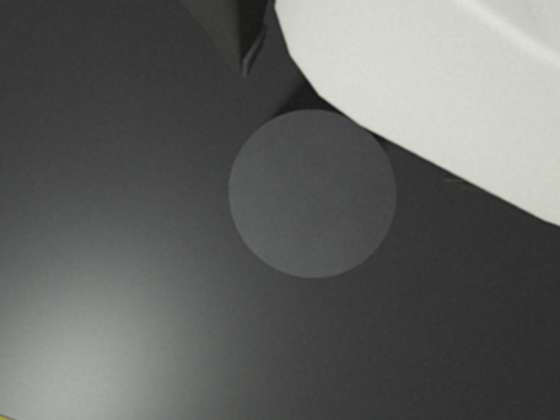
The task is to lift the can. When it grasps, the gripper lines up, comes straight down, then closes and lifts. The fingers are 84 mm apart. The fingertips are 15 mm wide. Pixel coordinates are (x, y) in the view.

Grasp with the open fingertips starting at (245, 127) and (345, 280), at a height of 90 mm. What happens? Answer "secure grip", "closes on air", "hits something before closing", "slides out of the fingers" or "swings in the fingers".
secure grip
